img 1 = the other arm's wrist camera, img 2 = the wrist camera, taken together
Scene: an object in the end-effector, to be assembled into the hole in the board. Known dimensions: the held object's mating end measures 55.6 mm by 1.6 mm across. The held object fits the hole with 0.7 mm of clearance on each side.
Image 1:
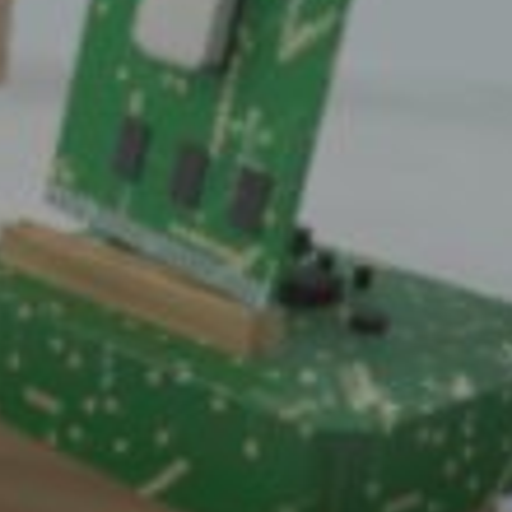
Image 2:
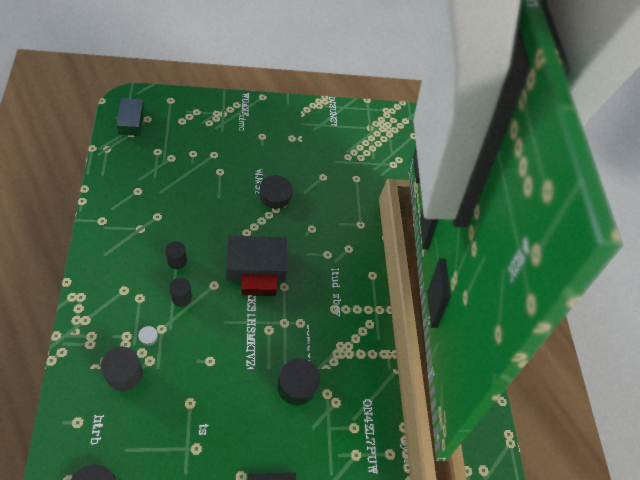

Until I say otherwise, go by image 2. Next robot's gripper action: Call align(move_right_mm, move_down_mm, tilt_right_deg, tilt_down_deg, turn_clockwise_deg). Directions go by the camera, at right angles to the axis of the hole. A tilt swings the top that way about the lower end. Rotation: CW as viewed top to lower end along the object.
align(0.1, 4.0, 7, 4, -4)
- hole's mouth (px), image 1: (130, 261)
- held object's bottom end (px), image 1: (149, 254)
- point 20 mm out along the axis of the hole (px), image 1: (140, 139)
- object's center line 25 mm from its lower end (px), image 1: (184, 101)
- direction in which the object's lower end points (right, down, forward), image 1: [-0.23, 0.95, 0.22]
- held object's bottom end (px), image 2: (424, 294)
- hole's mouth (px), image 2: (423, 321)
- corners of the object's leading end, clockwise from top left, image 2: (408, 176), (416, 176), (446, 455), (435, 455)
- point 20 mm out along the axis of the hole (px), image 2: (464, 268)
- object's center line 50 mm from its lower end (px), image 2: (508, 56)
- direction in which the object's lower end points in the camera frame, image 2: [-0.02, 0.57, 0.82]
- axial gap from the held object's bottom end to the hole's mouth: 2 mm
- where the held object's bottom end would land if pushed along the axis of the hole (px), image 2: (420, 299)
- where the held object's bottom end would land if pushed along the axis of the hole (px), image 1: (147, 267)
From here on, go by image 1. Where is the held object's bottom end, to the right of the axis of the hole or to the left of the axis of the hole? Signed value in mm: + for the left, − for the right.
-3
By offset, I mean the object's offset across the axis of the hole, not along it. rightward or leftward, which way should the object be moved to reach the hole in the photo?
leftward
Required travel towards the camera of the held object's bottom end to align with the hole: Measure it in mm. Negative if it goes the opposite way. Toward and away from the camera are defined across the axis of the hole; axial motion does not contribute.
-3
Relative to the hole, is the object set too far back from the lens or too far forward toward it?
Too far forward toward the lens, 3 mm.
